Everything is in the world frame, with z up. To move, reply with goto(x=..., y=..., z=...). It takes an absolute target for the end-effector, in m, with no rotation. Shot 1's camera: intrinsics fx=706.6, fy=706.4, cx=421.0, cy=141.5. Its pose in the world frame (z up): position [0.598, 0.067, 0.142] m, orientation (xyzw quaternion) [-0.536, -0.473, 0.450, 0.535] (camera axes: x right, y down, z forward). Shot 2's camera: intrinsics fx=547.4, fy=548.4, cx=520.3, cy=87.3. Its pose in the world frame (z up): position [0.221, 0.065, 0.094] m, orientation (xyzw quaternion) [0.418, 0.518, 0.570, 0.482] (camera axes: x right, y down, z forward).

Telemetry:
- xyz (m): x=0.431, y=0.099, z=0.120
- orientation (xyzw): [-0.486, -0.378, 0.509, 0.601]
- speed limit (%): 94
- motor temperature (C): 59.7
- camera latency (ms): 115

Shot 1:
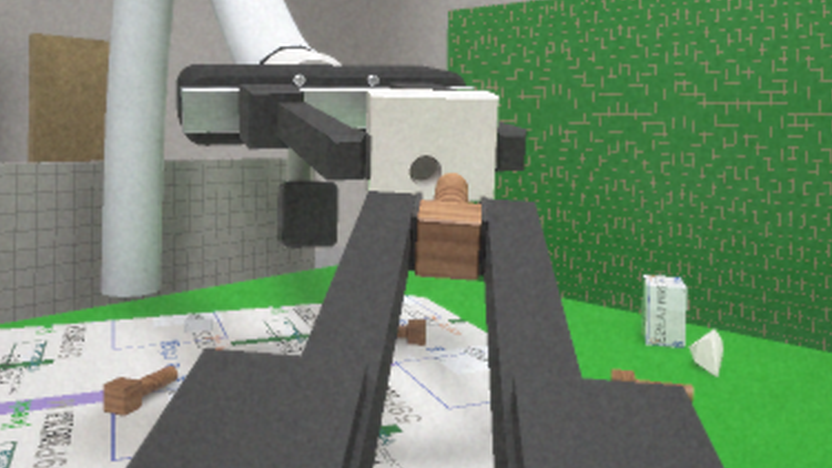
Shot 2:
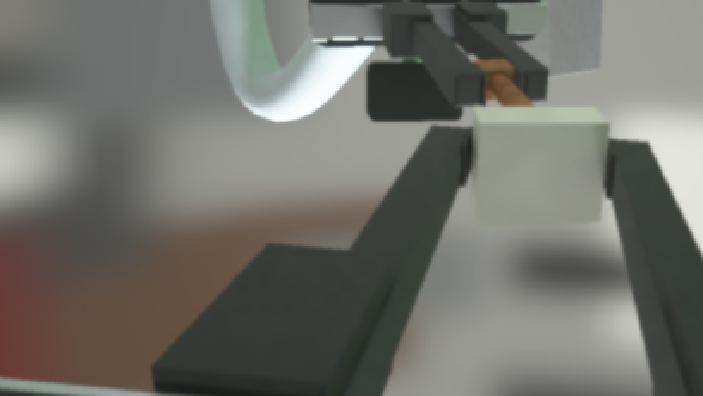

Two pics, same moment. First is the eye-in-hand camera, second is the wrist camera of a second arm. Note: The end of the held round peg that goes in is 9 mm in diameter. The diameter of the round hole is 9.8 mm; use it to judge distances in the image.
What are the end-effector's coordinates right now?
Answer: x=0.431, y=0.099, z=0.120
